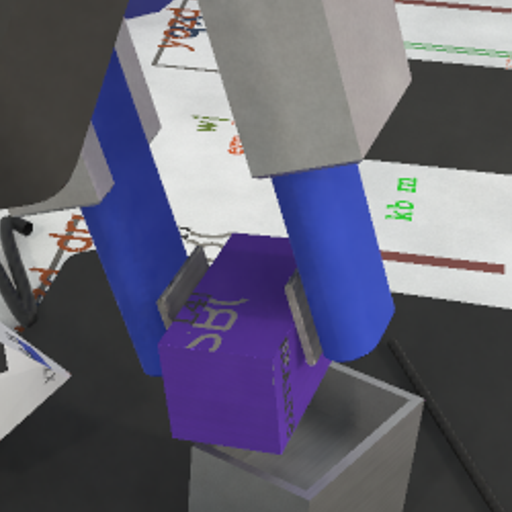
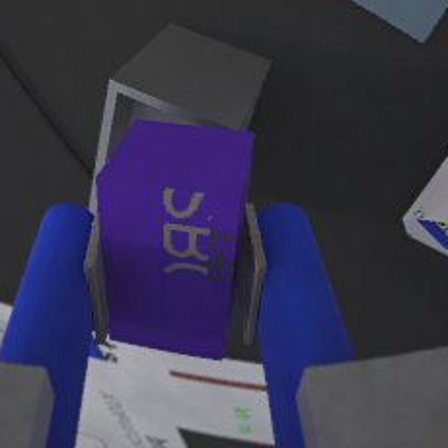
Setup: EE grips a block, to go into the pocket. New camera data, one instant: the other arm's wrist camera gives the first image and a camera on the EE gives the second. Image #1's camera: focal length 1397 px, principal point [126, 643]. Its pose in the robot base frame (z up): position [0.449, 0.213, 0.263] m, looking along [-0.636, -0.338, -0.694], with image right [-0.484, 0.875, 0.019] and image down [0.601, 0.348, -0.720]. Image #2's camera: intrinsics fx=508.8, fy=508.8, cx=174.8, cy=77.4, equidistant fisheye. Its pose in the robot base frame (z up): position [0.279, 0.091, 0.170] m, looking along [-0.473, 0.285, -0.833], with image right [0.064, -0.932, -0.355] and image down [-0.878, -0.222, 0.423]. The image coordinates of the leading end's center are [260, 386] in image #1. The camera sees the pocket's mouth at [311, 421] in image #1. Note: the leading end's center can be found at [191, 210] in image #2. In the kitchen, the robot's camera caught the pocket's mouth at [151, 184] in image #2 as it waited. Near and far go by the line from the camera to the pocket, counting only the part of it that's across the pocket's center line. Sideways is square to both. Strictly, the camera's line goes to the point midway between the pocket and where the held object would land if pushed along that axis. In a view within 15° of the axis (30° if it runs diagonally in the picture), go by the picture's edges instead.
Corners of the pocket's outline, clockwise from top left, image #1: [207, 445], [315, 360], [410, 399], [306, 490]
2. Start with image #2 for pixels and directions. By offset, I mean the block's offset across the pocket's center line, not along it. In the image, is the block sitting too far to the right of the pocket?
Yes
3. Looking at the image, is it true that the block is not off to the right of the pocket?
No
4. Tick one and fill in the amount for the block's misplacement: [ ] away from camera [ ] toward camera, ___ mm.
Toward camera, 5.4 mm
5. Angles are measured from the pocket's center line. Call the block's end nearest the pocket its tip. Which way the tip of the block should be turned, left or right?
It should be turned to the right.
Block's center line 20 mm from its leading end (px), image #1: [253, 310]
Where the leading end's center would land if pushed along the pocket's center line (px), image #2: [199, 194]
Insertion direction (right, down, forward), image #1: [-0.02, 0.72, 0.69]
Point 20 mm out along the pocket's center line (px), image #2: [115, 237]
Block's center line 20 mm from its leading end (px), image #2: [170, 266]
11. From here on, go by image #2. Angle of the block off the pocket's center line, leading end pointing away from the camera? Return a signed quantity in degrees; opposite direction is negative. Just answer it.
+9
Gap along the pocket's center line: 6.0 mm
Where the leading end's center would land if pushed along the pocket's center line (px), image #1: [258, 408]
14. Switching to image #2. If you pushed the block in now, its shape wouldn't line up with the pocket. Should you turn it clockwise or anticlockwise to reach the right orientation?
Turn it clockwise.
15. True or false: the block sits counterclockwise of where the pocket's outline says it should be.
True.
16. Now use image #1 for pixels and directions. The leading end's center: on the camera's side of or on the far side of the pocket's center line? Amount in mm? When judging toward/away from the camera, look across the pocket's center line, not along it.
Far side, 3.1 mm
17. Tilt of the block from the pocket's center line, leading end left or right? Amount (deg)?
Right, 9°
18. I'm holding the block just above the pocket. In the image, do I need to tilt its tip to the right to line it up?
No
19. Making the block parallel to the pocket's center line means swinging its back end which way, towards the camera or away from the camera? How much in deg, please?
Away, 4°
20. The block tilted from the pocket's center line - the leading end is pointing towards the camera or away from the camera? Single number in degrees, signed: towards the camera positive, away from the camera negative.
-4
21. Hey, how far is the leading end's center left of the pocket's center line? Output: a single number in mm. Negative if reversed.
+12.1
